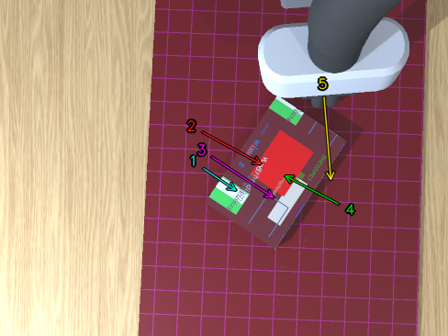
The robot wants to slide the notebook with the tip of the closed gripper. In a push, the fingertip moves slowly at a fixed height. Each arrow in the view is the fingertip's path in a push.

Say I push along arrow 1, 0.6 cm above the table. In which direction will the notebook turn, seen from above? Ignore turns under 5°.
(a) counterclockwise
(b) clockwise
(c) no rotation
a
